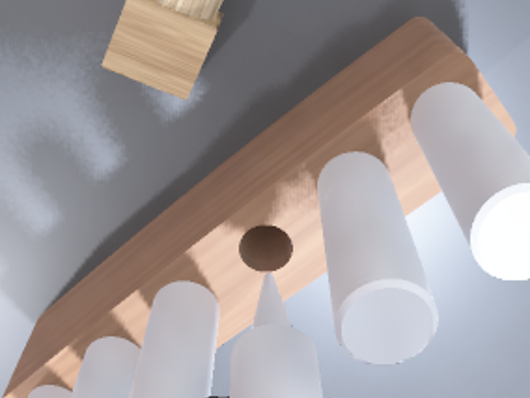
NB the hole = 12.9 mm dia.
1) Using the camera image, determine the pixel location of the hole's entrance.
[265, 248]

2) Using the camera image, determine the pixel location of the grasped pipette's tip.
[268, 277]

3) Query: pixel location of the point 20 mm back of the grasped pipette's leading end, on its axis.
[271, 328]

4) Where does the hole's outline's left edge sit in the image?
[238, 248]

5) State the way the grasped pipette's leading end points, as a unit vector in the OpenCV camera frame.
[-0.04, -0.56, 0.83]

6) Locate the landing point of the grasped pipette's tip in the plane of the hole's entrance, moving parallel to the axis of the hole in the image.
[269, 259]

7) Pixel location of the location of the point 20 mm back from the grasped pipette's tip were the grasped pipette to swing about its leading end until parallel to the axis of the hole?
[268, 326]

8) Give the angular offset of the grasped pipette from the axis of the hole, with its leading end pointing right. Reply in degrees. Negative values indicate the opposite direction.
-2

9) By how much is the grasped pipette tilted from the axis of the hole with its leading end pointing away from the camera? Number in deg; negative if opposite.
-1

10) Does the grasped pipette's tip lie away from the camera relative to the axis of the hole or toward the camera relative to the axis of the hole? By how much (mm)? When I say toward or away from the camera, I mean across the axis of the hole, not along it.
Away, 2.9 mm

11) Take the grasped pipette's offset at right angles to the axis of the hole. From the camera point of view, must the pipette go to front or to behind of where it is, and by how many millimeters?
To front, 2.9 mm

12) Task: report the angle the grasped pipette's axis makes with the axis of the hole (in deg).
3°
